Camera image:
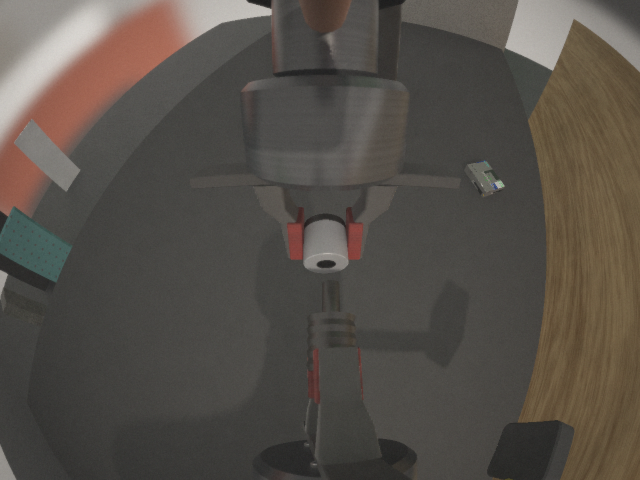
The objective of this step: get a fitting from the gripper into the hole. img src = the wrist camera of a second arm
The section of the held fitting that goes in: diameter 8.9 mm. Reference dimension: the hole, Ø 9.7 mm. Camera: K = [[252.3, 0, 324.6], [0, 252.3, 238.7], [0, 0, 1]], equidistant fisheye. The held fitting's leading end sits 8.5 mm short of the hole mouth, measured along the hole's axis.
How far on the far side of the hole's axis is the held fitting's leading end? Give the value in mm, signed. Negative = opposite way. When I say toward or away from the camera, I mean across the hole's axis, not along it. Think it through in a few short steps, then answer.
Tip at (330, 283), hole at (326, 264)
Gap along the axis ≈ 8.5 mm
Pushed straight in, it lands at (329, 268)
Its miss has a component of 3.9 px farther from the camera
Scale that way ≈ 0.83 px/mm
Offset = 3.9 / 0.83 = 4.7 mm
So: 4.7
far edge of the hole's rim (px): (326, 268)
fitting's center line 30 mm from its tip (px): (331, 341)
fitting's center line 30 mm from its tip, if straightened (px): (333, 341)
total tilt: 1°
